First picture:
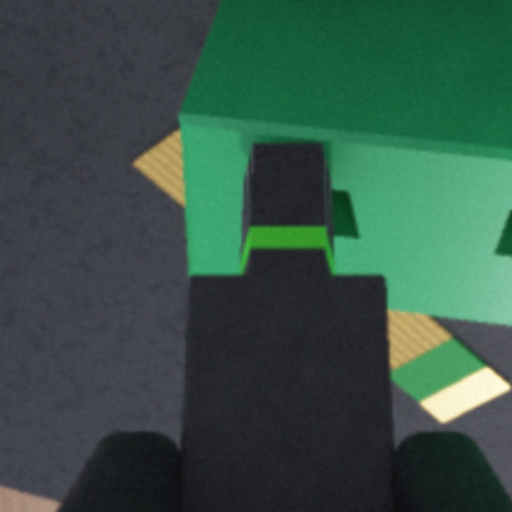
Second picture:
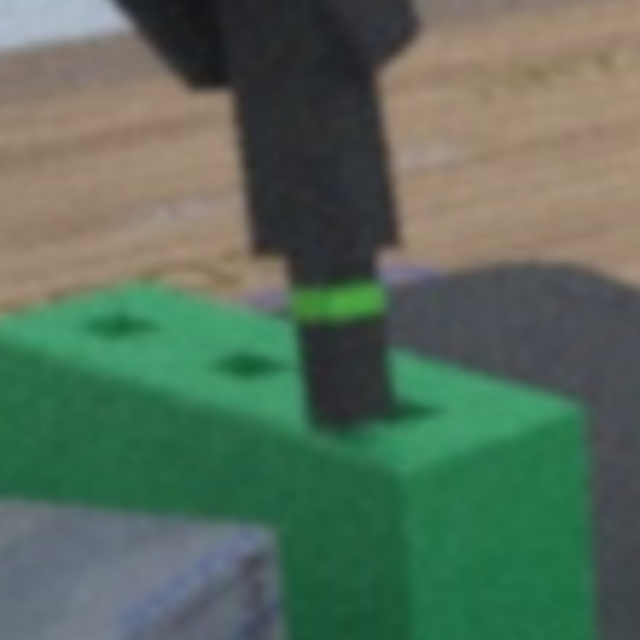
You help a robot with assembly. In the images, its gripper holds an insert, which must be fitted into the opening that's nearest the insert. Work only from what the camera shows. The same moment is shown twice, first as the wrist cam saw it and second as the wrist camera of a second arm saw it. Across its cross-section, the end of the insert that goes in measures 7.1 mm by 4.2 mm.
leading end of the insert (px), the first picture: (287, 161)
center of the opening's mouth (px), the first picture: (311, 210)
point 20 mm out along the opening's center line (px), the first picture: (265, 406)
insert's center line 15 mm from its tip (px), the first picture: (287, 313)
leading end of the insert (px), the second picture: (350, 423)
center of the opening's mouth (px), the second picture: (392, 410)
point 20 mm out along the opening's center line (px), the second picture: (374, 168)
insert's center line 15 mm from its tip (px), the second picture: (324, 234)
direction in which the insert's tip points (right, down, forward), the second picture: [0.10, 0.98, 0.15]
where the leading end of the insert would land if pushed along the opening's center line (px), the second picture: (350, 433)
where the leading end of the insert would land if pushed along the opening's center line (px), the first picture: (289, 154)

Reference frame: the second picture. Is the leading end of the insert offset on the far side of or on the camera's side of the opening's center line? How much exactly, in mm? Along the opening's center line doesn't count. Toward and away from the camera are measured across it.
5 mm to the camera's side

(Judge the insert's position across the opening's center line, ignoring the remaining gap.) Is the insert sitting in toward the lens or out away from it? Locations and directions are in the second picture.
in

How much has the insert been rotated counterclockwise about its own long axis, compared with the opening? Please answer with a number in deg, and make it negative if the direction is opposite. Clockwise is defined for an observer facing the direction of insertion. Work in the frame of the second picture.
-1

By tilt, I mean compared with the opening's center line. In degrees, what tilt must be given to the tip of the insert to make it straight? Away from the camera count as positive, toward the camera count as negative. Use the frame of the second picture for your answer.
+10°

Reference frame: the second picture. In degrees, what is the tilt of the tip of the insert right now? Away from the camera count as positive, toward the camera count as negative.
-10°

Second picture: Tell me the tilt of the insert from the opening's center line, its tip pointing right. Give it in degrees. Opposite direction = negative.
3

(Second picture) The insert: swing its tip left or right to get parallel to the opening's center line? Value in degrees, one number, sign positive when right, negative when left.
-3

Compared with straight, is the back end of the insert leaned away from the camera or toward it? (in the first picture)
Away from the camera

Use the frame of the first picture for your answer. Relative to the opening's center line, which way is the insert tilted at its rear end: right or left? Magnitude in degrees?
10° right
